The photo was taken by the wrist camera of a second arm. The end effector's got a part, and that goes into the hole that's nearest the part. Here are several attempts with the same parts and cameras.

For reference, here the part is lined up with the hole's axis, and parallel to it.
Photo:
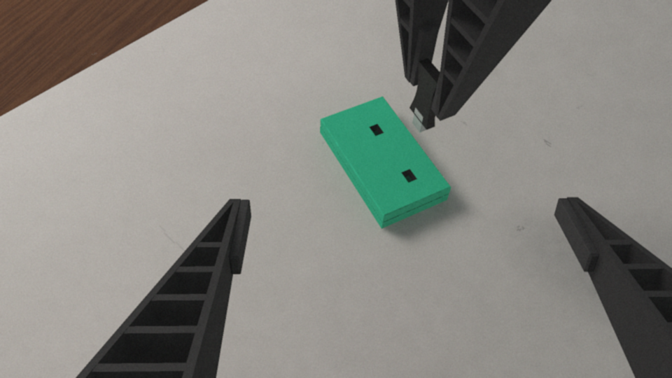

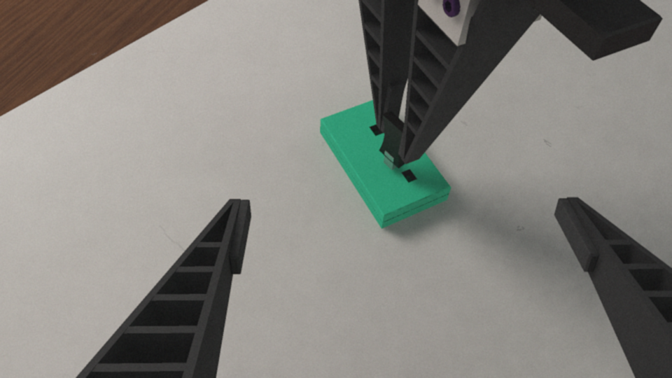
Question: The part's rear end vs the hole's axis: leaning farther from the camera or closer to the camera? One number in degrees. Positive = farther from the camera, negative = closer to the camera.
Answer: -3
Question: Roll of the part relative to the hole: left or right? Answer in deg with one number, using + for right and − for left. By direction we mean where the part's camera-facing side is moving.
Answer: 13
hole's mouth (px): (409, 175)
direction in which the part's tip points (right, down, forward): [0.00, 0.54, 0.84]

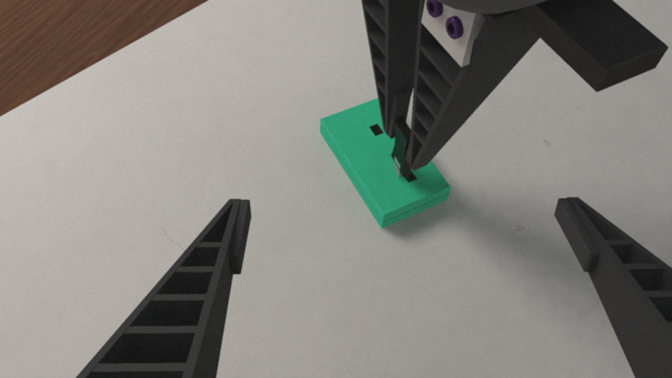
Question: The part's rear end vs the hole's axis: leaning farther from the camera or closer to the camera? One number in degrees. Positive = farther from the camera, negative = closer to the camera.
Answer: -1
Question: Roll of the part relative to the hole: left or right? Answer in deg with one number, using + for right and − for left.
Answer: -6
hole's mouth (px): (409, 175)
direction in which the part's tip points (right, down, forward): [0.03, 0.56, 0.83]

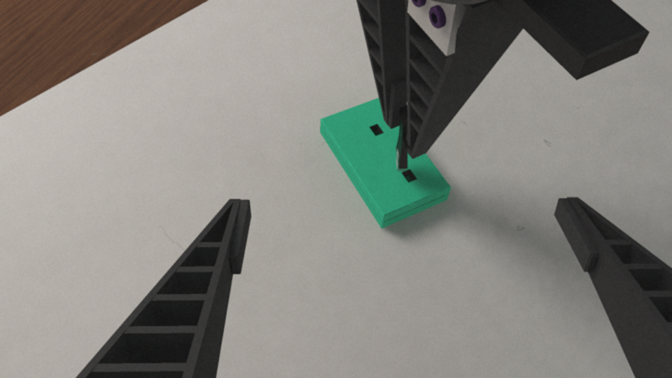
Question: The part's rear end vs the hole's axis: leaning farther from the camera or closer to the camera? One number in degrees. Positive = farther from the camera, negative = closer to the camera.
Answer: 6
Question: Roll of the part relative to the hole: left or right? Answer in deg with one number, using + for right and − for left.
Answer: -25
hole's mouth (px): (409, 175)
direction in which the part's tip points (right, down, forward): [0.01, 0.66, 0.75]

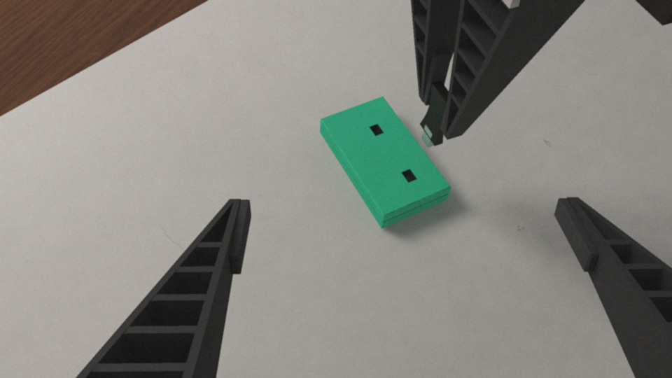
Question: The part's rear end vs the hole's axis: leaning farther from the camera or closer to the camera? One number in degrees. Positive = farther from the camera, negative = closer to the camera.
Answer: 0
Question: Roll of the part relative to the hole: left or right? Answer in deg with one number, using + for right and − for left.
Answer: -2
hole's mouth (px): (409, 175)
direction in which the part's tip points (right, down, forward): [-0.08, 0.55, 0.83]
